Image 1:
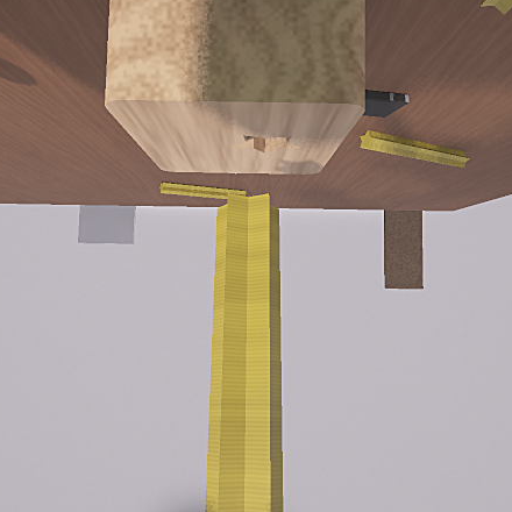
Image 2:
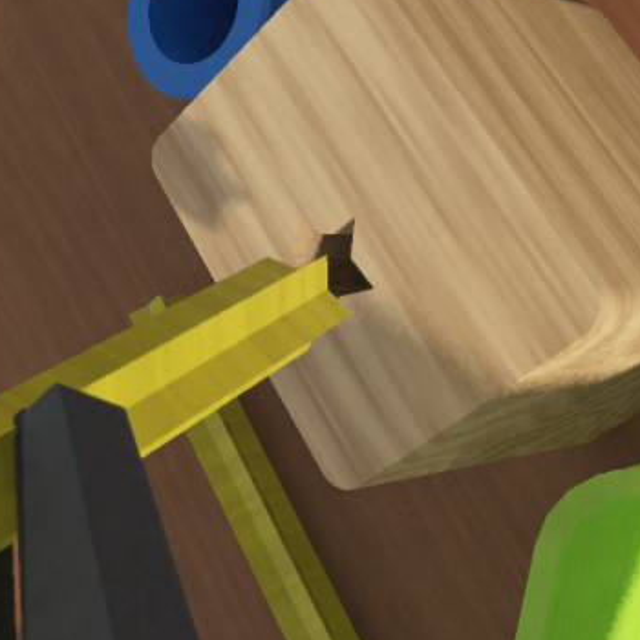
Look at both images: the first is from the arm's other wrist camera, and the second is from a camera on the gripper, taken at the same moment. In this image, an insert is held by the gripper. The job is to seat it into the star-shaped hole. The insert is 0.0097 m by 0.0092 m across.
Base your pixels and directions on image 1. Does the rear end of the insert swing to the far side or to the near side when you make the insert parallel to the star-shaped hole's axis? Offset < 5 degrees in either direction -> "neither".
Far side
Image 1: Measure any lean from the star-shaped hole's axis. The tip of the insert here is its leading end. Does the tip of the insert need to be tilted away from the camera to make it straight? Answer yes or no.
no
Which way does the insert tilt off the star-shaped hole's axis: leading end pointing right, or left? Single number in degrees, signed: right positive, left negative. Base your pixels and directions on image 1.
-1
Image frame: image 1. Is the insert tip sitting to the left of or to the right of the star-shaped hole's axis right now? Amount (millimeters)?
Left, 3 mm
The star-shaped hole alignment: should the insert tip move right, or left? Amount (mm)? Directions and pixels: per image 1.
Right, 3 mm
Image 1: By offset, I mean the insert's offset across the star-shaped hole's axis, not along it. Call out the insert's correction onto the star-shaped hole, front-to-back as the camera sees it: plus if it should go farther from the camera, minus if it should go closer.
+5 mm
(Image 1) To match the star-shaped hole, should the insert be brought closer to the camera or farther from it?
Farther
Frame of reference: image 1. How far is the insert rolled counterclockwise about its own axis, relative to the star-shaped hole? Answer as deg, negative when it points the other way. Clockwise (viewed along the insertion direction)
0
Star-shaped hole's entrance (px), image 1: [266, 144]
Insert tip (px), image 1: [248, 204]
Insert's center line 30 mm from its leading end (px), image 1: [245, 416]
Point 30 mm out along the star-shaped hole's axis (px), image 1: [263, 328]
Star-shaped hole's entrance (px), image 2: [322, 268]
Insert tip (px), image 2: [301, 298]
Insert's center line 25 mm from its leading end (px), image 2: [163, 379]
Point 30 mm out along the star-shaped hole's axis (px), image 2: [120, 272]
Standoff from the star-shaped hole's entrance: 11 mm
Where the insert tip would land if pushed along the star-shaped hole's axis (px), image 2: [367, 295]
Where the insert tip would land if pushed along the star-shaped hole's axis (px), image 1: [249, 135]
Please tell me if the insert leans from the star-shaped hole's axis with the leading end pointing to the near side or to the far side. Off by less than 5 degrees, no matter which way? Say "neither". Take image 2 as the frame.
Far side
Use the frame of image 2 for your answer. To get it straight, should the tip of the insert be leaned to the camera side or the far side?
Lean it 9° to the camera side.
